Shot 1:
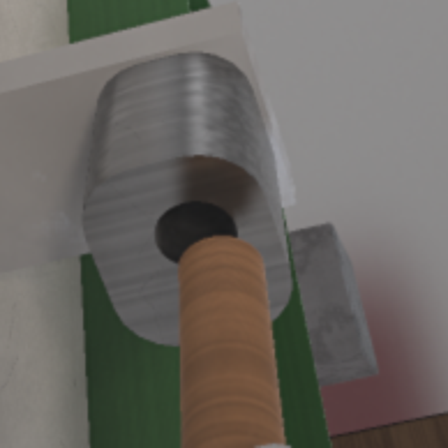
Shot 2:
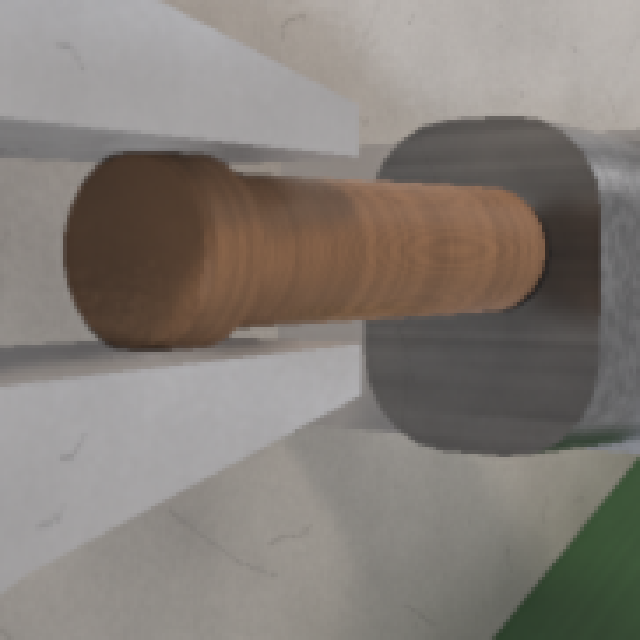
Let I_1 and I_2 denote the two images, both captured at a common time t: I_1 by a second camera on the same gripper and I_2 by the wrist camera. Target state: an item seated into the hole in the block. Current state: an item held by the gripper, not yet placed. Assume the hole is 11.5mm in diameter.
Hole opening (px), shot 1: (195, 234)
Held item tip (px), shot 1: (221, 269)
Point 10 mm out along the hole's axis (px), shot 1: (197, 292)
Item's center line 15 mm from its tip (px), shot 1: (228, 371)
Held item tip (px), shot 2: (488, 249)
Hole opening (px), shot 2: (495, 253)
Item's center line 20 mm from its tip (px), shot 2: (365, 250)
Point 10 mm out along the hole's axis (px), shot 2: (440, 248)
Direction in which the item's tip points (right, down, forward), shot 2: [0.64, 0.00, 0.77]
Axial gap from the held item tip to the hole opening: 7 mm
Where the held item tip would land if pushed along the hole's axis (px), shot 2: (526, 252)
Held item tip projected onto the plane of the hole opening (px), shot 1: (219, 229)

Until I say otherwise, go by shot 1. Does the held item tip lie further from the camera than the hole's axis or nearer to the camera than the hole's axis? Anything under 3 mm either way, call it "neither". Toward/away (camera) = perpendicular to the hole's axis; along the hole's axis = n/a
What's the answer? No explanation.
neither

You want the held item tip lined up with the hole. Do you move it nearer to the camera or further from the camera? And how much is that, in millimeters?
1 mm further

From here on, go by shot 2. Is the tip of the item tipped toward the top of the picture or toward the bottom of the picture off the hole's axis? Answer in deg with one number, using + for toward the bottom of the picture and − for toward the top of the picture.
-2

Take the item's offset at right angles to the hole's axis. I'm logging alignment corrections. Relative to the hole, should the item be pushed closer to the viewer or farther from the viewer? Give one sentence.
It should be pushed farther from the viewer.

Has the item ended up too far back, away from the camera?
No
